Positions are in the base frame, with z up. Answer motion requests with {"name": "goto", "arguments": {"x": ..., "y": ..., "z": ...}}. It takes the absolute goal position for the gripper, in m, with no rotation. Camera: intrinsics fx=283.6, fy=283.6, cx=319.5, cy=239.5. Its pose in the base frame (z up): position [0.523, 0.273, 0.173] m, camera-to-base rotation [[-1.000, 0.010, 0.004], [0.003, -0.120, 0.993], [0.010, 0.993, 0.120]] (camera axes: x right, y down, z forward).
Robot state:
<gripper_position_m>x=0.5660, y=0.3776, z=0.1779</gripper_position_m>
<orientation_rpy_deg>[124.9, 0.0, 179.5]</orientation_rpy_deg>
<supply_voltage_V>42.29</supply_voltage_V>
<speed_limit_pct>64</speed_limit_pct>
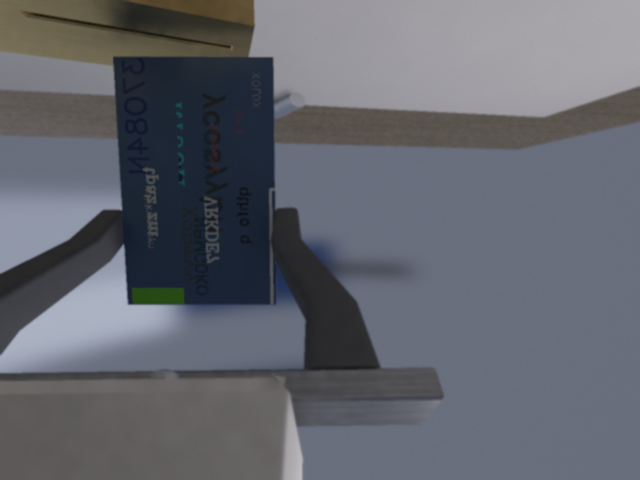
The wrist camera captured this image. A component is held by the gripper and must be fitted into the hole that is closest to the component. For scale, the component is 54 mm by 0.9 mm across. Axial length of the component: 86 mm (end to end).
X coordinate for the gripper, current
0.5660 m
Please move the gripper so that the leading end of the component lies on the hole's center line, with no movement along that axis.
{"name": "goto", "arguments": {"x": 0.5799, "y": 0.3705, "z": 0.1779}}
